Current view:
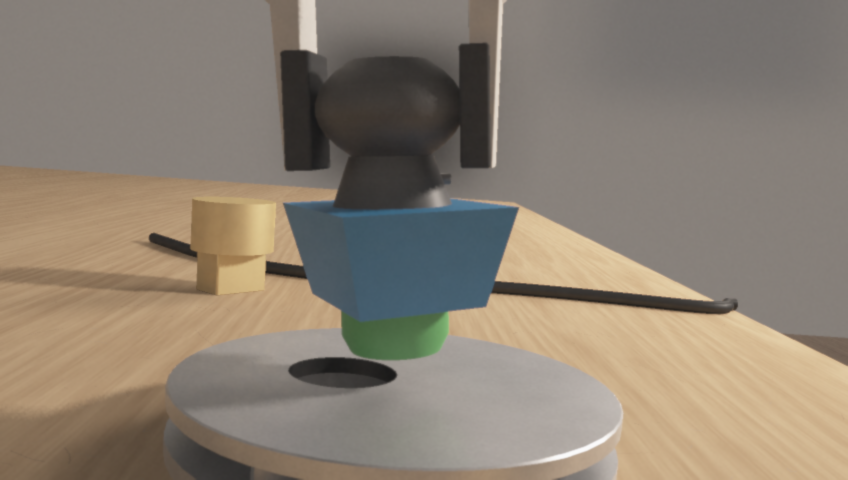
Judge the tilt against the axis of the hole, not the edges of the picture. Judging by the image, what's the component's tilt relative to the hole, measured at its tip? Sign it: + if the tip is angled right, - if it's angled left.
5°

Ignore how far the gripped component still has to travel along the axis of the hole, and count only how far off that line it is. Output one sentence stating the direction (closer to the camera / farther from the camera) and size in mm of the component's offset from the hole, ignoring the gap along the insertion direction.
The component is 5 mm closer to the camera.

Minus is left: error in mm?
13 mm
